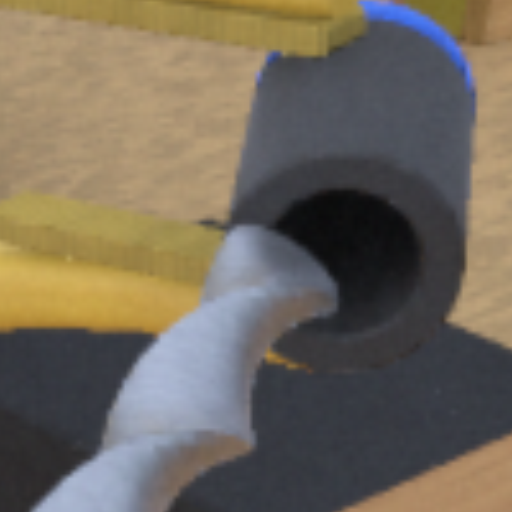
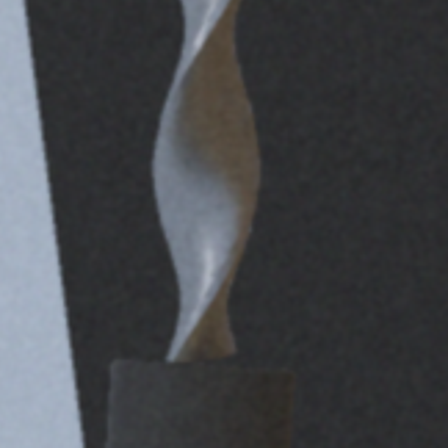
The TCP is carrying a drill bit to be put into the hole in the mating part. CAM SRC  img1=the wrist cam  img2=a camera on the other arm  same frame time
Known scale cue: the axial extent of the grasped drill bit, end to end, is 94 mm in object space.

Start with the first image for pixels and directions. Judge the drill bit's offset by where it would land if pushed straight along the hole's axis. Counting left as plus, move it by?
-3.8 mm
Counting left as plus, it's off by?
3.8 mm
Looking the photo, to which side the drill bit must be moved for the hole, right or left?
Right
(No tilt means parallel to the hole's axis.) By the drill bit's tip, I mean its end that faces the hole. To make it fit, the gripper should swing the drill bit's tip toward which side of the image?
Left
